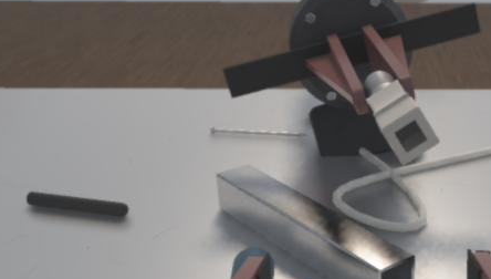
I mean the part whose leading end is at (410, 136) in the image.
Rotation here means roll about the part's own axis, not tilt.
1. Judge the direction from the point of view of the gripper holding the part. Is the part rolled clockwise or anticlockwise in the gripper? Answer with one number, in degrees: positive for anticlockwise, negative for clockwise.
-18
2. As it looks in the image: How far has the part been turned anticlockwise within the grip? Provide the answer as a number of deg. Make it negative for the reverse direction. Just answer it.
+18
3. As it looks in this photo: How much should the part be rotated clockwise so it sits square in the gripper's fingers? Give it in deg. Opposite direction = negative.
+18
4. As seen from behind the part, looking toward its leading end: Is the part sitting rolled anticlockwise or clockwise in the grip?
clockwise
